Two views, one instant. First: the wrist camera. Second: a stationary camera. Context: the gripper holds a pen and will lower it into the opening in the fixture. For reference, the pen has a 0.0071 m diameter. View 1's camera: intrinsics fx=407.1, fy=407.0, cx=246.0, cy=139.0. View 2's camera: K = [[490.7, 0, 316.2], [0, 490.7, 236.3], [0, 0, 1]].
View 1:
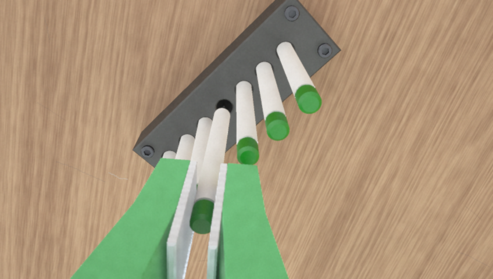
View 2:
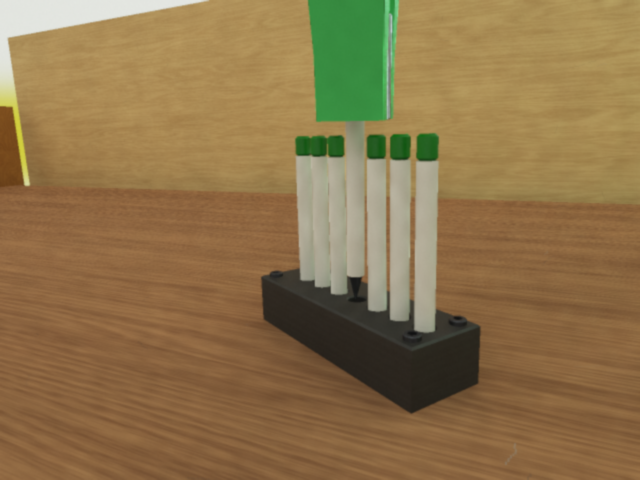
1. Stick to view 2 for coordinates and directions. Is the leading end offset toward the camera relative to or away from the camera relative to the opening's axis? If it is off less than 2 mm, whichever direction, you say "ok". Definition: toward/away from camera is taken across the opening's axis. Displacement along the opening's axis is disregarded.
ok

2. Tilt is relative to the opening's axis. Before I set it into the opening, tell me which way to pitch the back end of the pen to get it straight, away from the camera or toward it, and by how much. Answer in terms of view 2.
Away from the camera by 3°

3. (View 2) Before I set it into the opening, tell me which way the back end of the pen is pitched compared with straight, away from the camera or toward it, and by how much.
Toward the camera by 3°

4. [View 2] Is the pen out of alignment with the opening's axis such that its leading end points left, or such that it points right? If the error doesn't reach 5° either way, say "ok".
ok
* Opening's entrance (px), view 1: [224, 107]
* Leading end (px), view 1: [223, 106]
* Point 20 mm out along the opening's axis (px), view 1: [223, 124]
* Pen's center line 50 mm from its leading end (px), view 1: [214, 159]
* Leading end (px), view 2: [355, 298]
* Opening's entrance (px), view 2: [357, 298]
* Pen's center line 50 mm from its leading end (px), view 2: [355, 177]
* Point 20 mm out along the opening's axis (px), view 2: [356, 251]
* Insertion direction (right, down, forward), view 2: [0.03, 0.98, 0.21]
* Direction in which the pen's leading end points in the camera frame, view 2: [0.02, 0.97, 0.25]
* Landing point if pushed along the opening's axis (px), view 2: [355, 299]
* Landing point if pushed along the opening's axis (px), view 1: [223, 106]
